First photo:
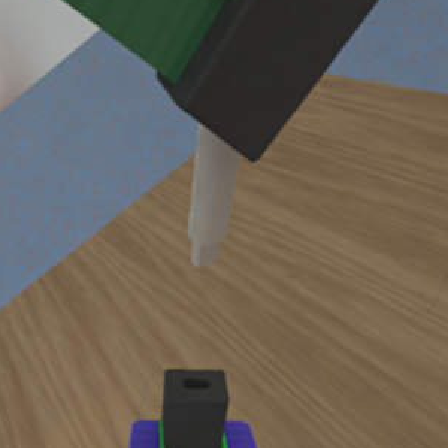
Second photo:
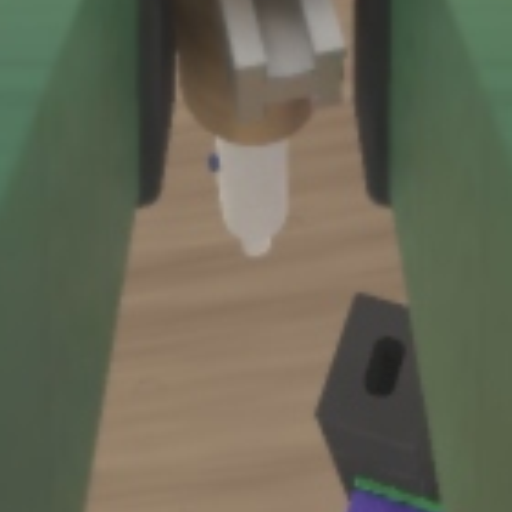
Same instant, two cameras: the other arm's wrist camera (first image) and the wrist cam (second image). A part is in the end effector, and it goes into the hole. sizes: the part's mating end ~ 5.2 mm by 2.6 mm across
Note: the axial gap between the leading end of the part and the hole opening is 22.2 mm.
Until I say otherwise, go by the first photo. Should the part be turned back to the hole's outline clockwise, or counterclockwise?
clockwise

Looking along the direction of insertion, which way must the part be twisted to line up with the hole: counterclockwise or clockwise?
clockwise

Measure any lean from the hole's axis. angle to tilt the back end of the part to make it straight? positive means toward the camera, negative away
-11.5°

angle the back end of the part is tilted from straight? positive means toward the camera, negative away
+11.5°

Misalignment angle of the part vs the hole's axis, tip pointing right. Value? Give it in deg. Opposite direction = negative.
-1.5

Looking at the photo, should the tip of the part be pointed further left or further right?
It should be pointed further right.

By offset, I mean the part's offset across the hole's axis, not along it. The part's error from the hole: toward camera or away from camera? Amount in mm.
Away from camera, 9.5 mm.

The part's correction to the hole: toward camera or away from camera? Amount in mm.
Toward camera, 9.5 mm.
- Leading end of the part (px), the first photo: (203, 260)
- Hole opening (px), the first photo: (196, 383)
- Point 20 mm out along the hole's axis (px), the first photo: (207, 297)
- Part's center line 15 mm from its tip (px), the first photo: (214, 184)
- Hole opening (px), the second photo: (384, 366)
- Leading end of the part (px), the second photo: (252, 228)
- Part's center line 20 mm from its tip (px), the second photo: (251, 120)
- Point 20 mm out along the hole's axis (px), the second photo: (355, 268)
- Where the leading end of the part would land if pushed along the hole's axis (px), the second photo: (294, 338)
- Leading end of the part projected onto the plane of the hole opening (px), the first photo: (193, 356)

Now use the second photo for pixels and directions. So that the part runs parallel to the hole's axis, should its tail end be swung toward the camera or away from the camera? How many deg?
7.3 deg away
